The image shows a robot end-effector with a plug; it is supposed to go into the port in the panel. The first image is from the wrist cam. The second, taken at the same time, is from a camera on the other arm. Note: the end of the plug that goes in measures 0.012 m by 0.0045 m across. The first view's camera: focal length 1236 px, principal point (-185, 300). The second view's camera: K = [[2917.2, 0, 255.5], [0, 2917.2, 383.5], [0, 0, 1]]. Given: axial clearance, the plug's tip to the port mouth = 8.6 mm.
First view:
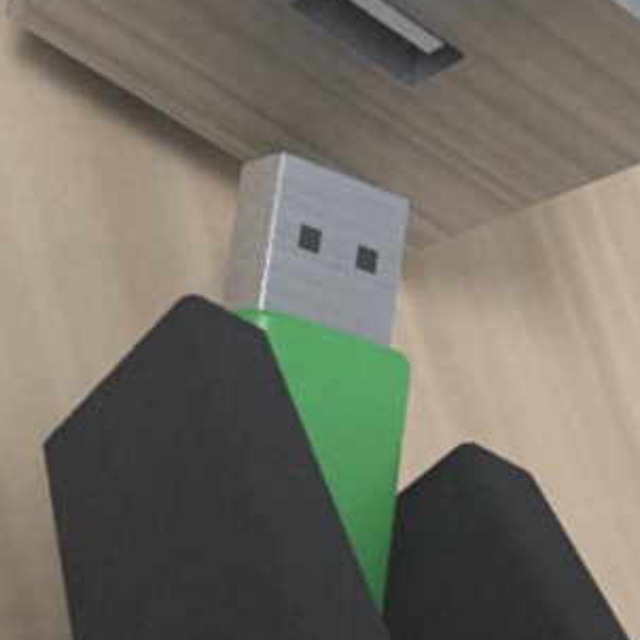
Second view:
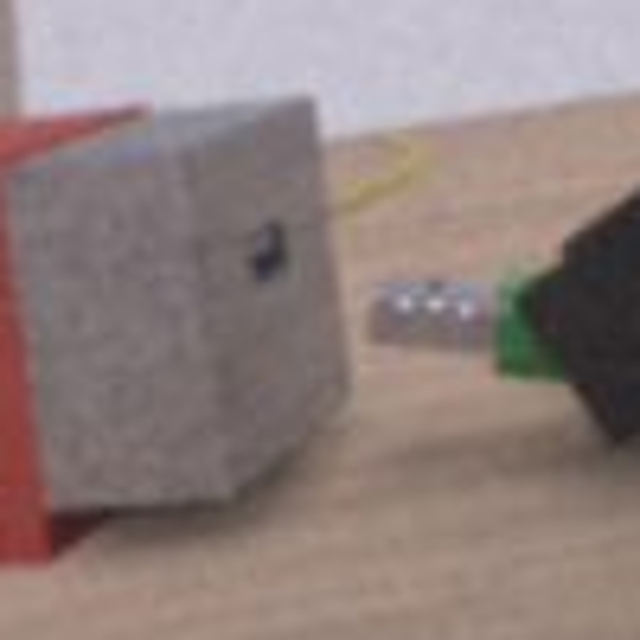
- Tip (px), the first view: (326, 180)
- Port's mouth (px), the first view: (377, 30)
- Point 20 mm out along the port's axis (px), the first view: (355, 264)
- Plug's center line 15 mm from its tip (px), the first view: (297, 377)
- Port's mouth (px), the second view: (268, 253)
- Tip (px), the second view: (372, 307)
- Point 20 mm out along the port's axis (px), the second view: (474, 234)
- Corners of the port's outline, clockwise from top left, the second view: (246, 237), (282, 217), (289, 269), (253, 291)
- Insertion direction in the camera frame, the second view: [-0.95, 0.08, 0.29]
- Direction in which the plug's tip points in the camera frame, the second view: [-0.99, -0.10, 0.08]
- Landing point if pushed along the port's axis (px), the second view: (285, 315)
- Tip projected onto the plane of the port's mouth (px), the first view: (336, 89)
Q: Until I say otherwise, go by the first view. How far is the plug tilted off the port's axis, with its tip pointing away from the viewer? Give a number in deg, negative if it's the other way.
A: -16
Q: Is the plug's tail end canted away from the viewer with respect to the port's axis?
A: Yes
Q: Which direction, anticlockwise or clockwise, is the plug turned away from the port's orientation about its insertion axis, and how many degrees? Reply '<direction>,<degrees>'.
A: anticlockwise,2
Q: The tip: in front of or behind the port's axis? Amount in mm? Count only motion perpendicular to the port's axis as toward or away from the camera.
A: Behind, 7 mm
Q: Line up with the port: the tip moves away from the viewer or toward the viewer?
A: Toward
